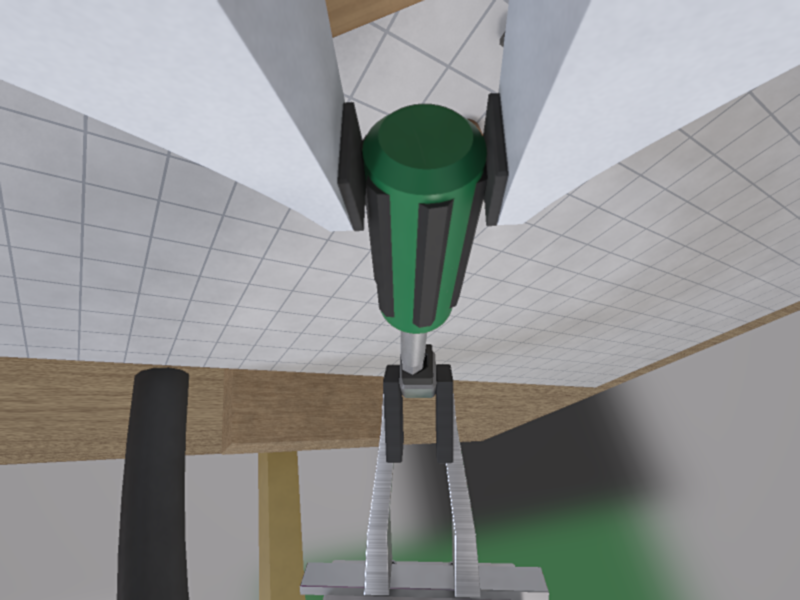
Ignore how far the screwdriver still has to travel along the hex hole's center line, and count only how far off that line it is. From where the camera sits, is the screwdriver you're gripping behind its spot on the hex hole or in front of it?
In front

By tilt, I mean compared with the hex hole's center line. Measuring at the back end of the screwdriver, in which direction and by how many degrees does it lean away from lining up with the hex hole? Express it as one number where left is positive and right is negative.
-3.5°

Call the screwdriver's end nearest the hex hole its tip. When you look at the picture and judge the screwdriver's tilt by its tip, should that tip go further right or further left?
The tip should go further right.

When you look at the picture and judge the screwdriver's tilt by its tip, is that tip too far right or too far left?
The tip is too far left.

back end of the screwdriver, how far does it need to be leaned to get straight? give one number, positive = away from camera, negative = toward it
-4.2°

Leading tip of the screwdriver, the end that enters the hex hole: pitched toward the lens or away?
Toward the lens

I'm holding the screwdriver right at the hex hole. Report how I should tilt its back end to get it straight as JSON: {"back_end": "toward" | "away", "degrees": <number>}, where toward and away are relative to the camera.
{"back_end": "toward", "degrees": 4.2}

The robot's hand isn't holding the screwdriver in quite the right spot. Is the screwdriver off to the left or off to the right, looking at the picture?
It's off to the left.

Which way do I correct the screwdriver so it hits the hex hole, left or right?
right

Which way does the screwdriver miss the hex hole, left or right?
left
